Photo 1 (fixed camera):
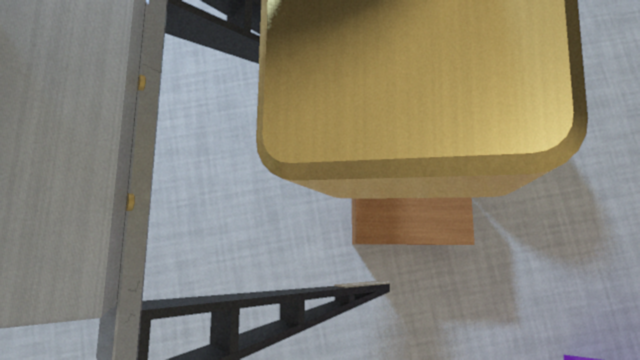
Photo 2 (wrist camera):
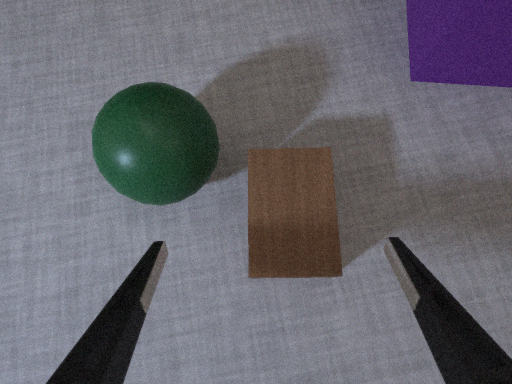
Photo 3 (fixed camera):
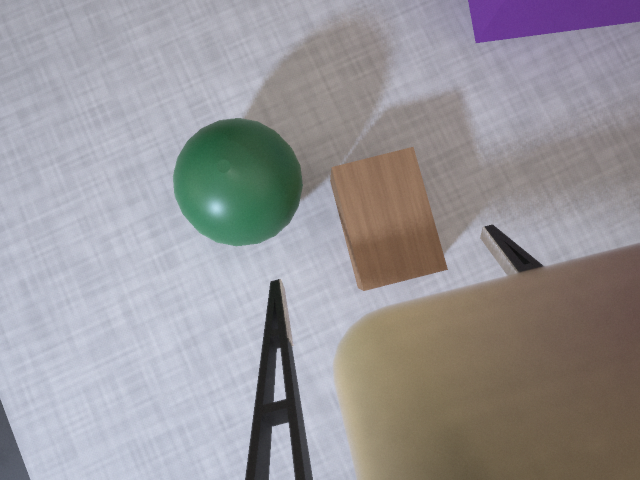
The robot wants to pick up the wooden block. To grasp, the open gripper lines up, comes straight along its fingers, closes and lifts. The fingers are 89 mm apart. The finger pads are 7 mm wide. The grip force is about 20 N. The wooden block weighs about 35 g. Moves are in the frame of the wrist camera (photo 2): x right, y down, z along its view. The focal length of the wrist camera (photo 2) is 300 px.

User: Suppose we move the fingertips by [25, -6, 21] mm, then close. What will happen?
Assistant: It's held firmly, and lifts cleanly.
